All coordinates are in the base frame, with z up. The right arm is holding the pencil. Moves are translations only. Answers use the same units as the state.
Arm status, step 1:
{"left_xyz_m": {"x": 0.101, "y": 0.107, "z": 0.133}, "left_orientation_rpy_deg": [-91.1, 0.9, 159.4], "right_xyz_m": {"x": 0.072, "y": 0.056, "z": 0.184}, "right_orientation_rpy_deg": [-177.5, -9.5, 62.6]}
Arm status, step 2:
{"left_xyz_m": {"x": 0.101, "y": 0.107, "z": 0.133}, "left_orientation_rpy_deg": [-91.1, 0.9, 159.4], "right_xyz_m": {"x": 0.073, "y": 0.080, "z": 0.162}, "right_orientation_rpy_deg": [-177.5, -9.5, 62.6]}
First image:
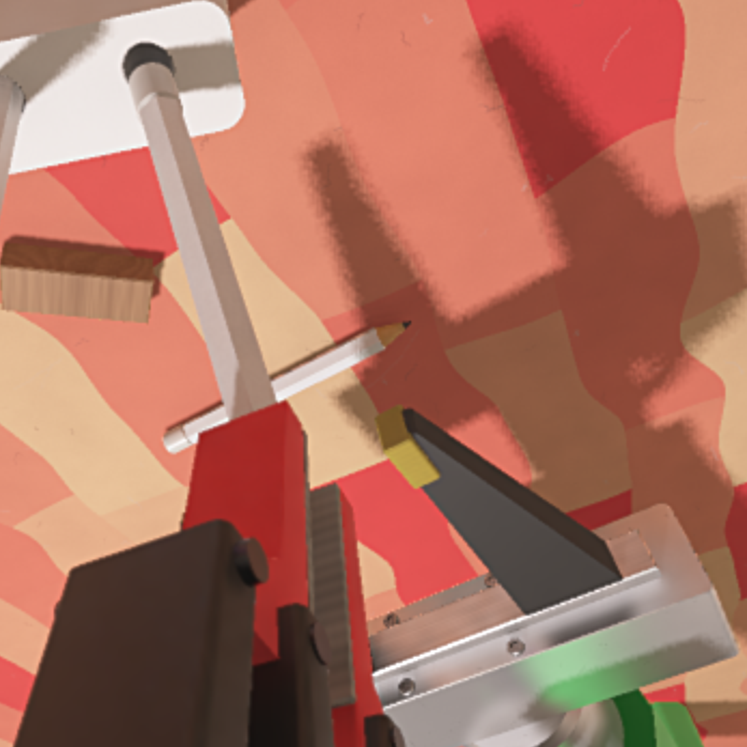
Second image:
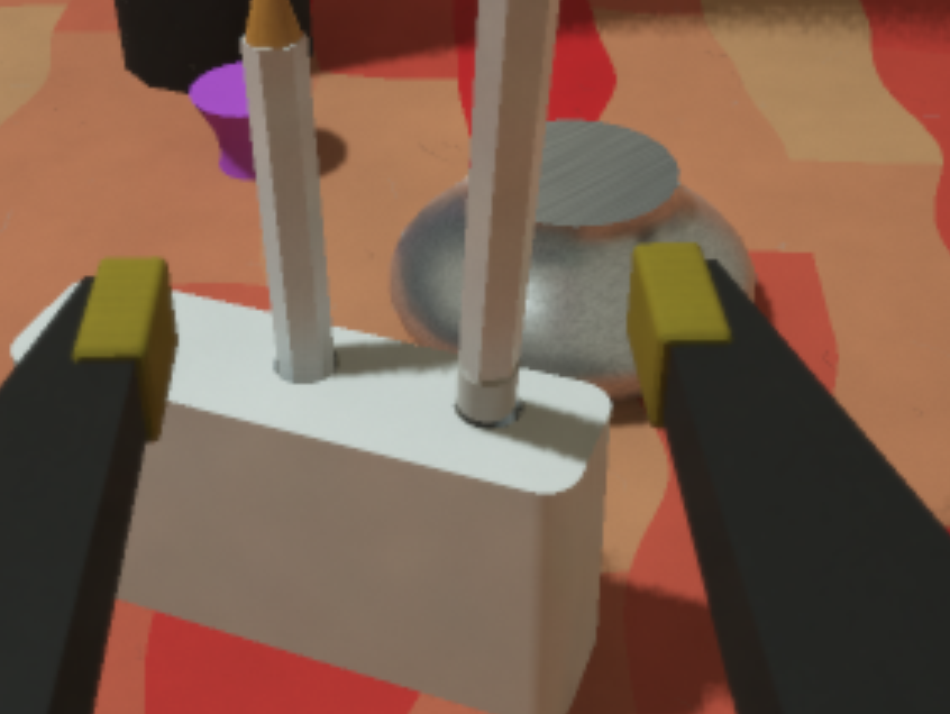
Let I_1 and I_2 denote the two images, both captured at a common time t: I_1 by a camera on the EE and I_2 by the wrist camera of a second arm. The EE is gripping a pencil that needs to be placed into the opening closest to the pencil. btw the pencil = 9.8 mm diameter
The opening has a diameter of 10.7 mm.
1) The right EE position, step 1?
{"x": 0.072, "y": 0.056, "z": 0.184}
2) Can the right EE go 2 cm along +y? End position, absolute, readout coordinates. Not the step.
{"x": 0.073, "y": 0.100, "z": 0.162}
